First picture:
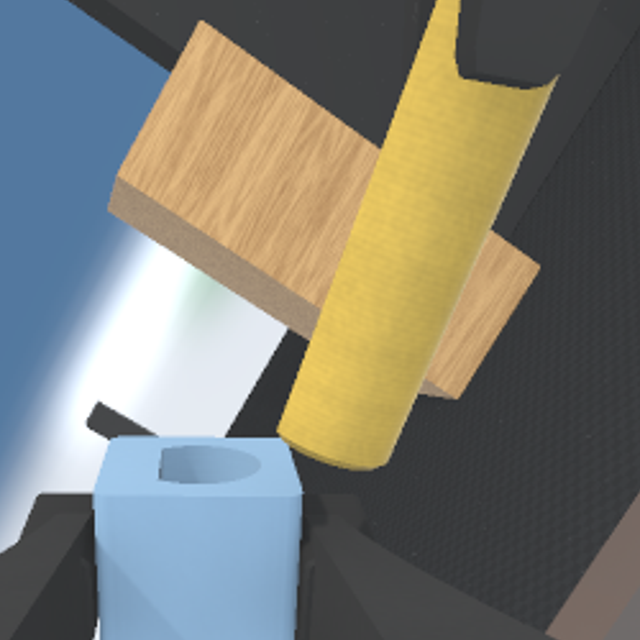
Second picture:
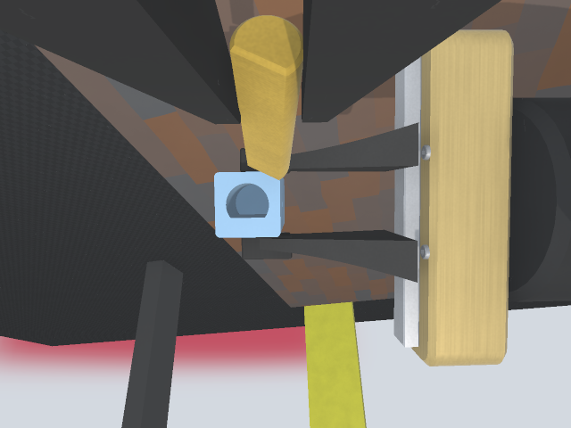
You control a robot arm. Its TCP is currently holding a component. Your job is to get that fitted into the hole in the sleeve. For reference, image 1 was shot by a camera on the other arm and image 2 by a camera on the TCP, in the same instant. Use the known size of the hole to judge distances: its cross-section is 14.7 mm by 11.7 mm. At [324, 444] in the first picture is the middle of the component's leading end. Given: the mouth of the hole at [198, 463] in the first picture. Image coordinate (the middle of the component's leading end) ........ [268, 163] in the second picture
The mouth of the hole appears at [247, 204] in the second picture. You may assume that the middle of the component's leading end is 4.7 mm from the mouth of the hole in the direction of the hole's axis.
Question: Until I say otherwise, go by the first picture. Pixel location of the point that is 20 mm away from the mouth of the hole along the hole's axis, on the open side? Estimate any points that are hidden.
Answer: [199, 283]
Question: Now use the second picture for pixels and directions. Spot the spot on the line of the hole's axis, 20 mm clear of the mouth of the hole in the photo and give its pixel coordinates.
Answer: [238, 207]
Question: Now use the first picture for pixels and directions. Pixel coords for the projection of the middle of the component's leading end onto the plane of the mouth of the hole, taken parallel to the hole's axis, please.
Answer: [322, 486]
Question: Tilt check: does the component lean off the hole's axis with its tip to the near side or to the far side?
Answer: Far side
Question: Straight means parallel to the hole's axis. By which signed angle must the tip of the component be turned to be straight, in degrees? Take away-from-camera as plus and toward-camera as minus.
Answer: -3.0°
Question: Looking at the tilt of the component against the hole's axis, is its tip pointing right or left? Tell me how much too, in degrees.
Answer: 17.3° left
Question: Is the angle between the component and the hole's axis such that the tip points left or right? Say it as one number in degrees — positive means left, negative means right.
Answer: +17.3
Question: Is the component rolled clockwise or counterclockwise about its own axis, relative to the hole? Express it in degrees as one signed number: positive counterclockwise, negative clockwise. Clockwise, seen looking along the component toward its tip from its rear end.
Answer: -26.5
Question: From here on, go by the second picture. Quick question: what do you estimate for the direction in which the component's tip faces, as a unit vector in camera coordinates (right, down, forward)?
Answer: [-0.04, 0.24, 0.97]
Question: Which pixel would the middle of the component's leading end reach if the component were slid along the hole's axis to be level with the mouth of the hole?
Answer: [269, 164]
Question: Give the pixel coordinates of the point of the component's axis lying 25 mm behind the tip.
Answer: [268, 128]
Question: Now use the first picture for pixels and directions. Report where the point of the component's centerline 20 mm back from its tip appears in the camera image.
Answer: [400, 255]
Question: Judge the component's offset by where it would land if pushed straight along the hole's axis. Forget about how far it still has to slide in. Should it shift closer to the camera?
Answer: No
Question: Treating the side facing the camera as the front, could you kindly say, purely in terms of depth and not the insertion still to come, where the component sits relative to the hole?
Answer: In front of it
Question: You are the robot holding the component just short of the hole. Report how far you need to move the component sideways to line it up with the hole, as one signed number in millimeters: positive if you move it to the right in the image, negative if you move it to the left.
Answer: -13.9 mm
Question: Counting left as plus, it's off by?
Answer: -13.9 mm
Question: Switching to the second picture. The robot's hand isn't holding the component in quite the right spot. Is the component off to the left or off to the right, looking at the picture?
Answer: It's off to the right.
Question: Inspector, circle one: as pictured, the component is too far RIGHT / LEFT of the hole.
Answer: Right
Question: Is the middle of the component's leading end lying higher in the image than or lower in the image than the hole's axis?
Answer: Higher
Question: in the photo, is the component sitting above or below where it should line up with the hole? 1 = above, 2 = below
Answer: 1
